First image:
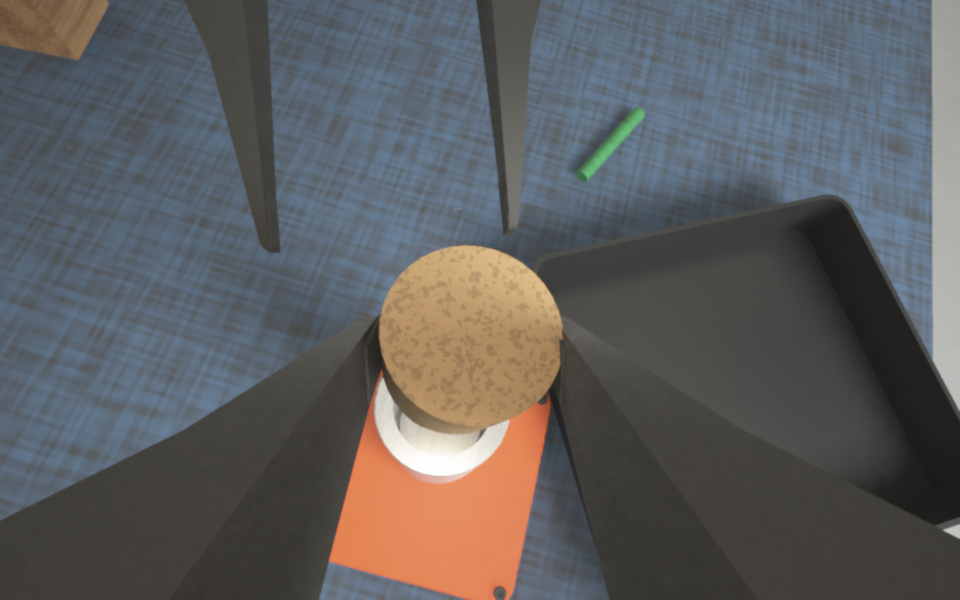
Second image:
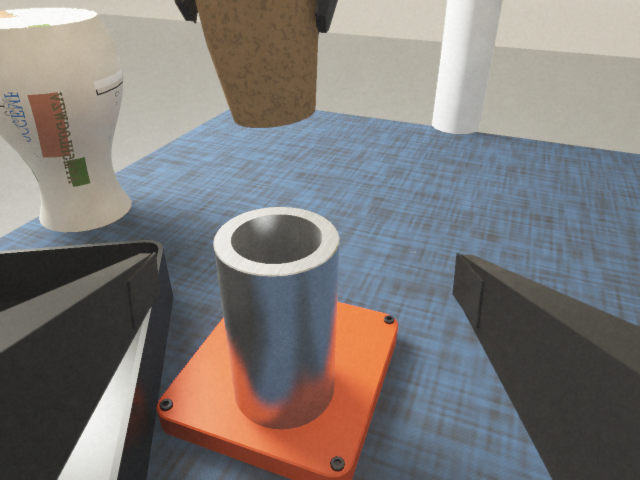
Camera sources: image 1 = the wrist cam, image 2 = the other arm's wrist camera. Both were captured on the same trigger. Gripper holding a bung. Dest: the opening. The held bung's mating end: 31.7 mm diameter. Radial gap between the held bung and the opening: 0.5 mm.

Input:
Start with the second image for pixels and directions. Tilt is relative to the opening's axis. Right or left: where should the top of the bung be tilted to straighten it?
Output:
right
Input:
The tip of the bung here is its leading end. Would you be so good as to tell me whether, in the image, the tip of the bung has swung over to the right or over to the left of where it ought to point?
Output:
It has swung 6° over to the right.
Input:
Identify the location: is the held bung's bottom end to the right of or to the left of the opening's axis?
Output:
right
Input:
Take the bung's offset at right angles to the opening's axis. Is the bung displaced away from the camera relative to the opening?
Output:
Yes
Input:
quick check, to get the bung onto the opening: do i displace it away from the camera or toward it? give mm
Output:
toward the camera, 0.6 mm
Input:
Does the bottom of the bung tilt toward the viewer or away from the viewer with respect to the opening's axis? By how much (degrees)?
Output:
toward, 1°
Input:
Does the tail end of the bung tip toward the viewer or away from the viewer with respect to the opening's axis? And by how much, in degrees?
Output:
away, 1°
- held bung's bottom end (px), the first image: x=442, y=380
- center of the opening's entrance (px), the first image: x=442, y=405
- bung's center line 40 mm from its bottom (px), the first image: x=469, y=337
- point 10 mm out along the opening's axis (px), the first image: x=443, y=400
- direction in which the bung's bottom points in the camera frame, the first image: [-0.19, 0.33, 0.92]
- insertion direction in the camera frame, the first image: [-0.08, 0.34, 0.94]
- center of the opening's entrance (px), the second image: x=276, y=237
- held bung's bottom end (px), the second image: x=274, y=113
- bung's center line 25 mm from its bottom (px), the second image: x=261, y=25
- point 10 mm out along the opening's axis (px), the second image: x=275, y=212
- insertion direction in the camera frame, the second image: [-0.01, 0.84, 0.55]
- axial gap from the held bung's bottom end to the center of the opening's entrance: 44.8 mm
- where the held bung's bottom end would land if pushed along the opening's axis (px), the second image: x=280, y=236
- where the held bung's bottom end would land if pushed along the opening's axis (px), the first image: x=439, y=407
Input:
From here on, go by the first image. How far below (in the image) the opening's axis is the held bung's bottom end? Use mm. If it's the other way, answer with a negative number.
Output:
0.9
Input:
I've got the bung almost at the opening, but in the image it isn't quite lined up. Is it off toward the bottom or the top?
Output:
bottom
